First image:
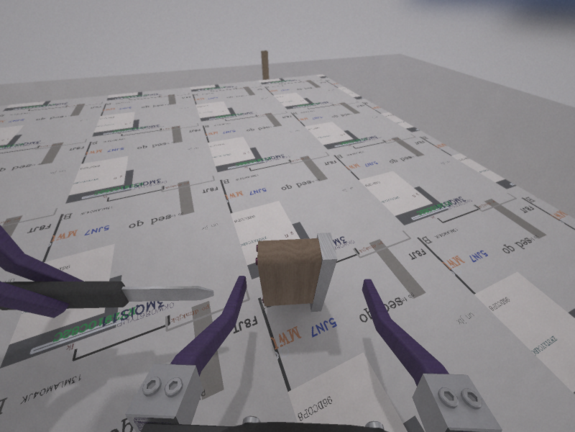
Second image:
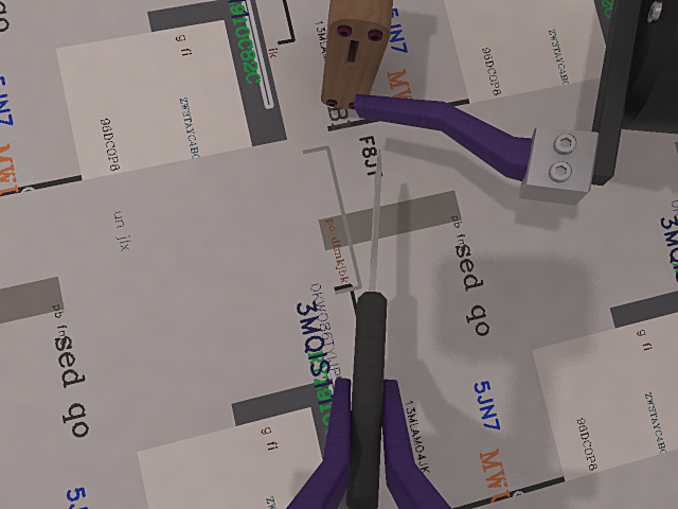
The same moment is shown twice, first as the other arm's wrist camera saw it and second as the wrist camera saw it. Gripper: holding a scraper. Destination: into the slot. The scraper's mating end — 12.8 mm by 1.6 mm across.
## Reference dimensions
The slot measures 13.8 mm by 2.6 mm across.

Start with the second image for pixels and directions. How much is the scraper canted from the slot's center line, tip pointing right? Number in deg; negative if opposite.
-2
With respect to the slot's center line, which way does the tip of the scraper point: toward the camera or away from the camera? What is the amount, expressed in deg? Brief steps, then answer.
If it were straight, the scraper would be seen about 72° from end-on
It's seen about 65° from end-on
Its tail end leans 72 - 65 = 7° toward the camera, so its tip points away from the camera
Answer: Away, 7 deg
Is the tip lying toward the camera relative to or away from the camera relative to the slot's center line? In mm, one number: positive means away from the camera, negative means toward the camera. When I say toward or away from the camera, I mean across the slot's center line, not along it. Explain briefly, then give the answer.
The second image: tip at (379, 152), slot at (352, 53)
The first image: tip at (213, 293), slot at (260, 265)
Let g be the gap along the axis, d the offset away from the second image's camera, and s the offset to the right in the second image
s ≈ 11.5 mm
In the second image it looks 28.9 mm out along the axis: 0.88 g + 0.47 d - 0.02 s = 28.9
In the first image it looks 14.6 mm across the axis (down is positive): 0.61 d + 0.79 s = 14.6
Solving: g = 28.3 mm, d = 9.0 mm
Answer: 9.0
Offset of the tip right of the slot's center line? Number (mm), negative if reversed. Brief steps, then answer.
Tip at (379, 152), slot at (352, 53)
Gap along the axis ≈ 28.1 mm
Pushed straight in, it lands at (386, 70)
Its miss has a component of 35.3 px right
Scale that way ≈ 3.08 px/mm
Offset = 35.3 / 3.08 = 11.5 mm
Answer: 11.5
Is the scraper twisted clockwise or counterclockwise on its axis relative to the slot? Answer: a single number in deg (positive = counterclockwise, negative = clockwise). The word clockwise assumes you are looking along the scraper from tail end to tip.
7
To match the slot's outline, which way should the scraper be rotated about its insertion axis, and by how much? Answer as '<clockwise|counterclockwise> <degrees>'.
clockwise 7
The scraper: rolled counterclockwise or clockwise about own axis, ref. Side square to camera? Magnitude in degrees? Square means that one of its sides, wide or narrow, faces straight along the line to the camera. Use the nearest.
Clockwise, 3 deg
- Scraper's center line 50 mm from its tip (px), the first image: (120, 294)
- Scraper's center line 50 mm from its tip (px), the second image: (371, 304)
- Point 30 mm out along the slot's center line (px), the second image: (343, 146)
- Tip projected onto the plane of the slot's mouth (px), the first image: (260, 290)
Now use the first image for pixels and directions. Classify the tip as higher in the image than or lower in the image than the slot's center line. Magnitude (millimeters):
Lower, 14.6 mm
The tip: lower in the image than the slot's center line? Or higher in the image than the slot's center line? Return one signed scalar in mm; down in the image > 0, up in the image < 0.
14.6
